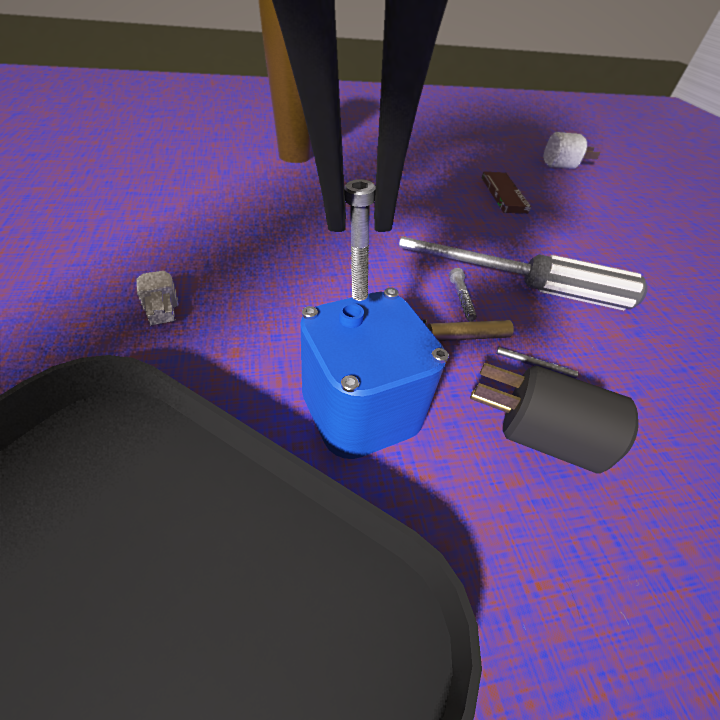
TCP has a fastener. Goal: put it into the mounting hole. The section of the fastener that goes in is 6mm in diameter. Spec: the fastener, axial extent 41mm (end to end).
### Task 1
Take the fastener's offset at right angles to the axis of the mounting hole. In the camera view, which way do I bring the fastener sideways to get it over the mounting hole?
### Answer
To the left

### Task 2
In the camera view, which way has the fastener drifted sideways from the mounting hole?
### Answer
To the right

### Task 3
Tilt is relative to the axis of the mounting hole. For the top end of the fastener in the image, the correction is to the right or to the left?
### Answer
right

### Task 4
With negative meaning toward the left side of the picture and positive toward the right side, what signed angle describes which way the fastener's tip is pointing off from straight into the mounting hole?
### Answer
+5°

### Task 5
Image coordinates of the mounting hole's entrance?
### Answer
(351,311)

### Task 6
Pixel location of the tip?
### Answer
(359,296)

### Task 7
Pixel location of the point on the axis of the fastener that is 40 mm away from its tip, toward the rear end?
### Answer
(359,189)

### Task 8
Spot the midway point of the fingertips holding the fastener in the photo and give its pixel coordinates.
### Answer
(360,221)

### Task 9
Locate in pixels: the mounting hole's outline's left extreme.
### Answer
(342,310)

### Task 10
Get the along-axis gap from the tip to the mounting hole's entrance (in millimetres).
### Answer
7.7 mm

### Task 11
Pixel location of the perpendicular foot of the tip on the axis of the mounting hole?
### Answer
(353,295)

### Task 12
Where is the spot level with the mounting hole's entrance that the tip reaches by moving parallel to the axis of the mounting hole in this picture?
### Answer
(358,311)

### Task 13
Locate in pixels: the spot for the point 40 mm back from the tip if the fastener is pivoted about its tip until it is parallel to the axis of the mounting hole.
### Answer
(371,189)
